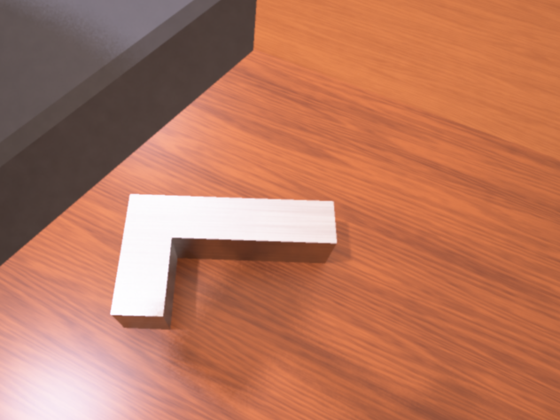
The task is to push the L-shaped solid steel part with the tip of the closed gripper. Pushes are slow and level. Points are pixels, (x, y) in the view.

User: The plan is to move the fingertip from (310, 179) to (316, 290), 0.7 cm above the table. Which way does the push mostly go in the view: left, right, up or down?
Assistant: down

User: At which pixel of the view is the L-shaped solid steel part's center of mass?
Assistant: (208, 243)

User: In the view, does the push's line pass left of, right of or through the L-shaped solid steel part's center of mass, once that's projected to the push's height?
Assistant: Right of it

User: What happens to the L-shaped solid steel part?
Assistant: It slides, and turns clockwise by about 35° (seen from above).
